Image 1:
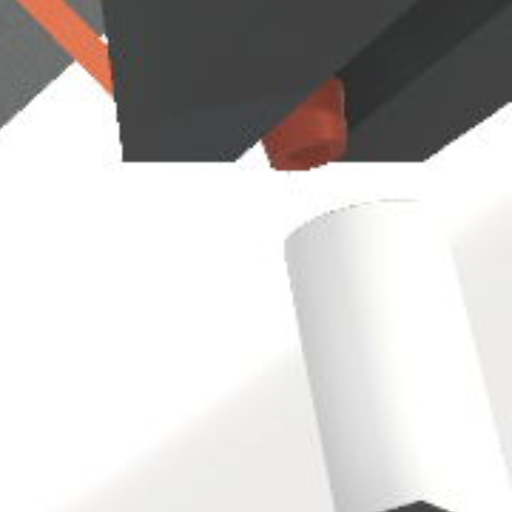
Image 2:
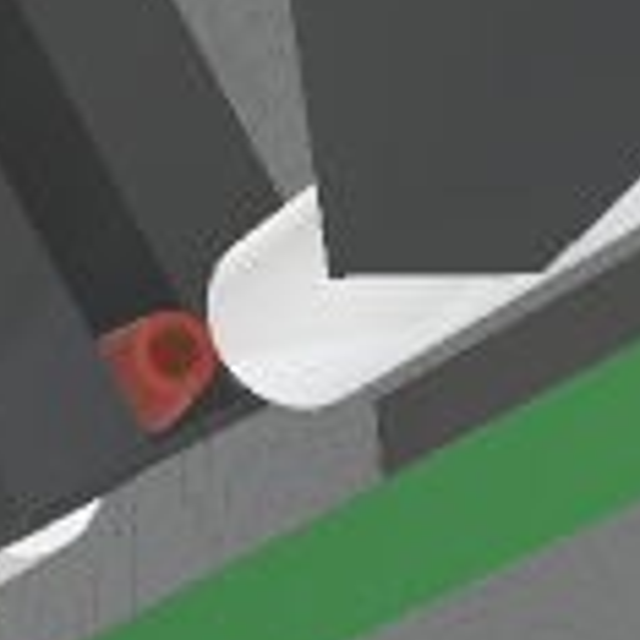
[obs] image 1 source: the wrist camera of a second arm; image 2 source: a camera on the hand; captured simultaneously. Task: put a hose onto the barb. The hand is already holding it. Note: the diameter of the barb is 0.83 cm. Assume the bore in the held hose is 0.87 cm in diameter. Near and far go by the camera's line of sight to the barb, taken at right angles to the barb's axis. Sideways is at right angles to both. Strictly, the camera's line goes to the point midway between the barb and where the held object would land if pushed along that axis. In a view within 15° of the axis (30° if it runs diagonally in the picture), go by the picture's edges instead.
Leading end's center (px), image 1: [358, 229]
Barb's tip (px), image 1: [307, 156]
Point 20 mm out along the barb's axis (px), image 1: [351, 347]
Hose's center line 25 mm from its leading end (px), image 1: [414, 477]
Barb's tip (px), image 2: [174, 352]
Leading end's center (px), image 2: [293, 318]
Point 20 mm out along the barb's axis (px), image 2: [323, 245]
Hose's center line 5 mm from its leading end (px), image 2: [331, 292]
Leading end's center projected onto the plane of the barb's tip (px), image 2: [243, 351]
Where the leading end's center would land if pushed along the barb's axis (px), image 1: [343, 167]

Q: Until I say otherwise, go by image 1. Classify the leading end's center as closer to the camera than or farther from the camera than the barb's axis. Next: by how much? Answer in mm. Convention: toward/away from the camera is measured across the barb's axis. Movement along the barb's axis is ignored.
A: Farther, 4.8 mm

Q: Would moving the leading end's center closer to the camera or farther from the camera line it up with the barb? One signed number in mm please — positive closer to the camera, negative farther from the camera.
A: 4.8

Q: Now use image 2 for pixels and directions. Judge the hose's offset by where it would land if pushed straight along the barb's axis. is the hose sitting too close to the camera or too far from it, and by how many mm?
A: too far from the camera, 4.7 mm

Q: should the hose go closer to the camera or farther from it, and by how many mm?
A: closer to the camera, 4.7 mm
